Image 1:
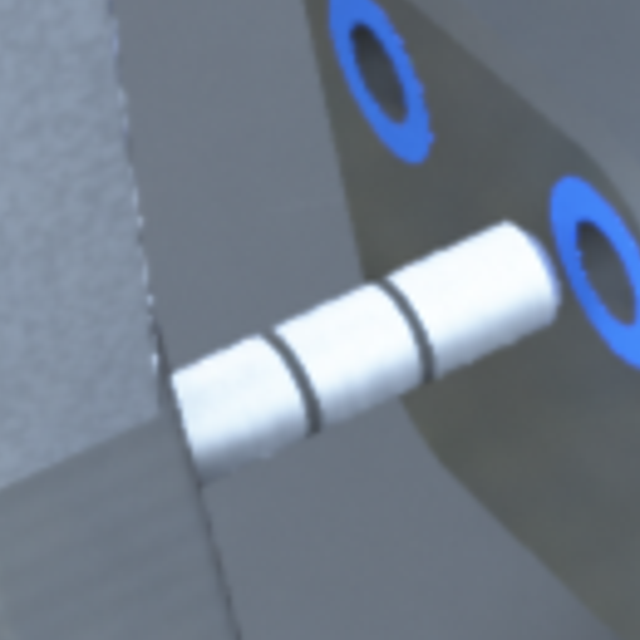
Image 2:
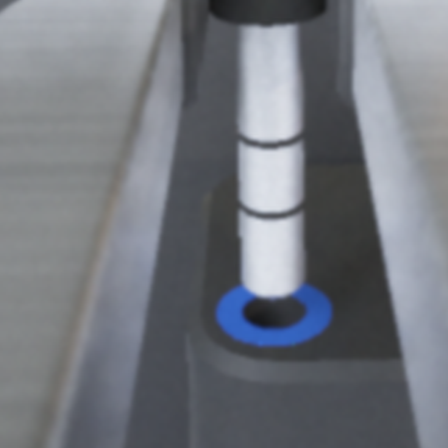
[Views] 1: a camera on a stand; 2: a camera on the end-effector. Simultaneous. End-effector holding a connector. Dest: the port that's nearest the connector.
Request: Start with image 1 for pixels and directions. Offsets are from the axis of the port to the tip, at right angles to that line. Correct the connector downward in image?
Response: Yes

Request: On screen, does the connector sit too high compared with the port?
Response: Yes

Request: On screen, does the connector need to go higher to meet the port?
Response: No

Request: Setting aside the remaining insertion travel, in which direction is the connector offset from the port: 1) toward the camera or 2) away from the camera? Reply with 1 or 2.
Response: 1
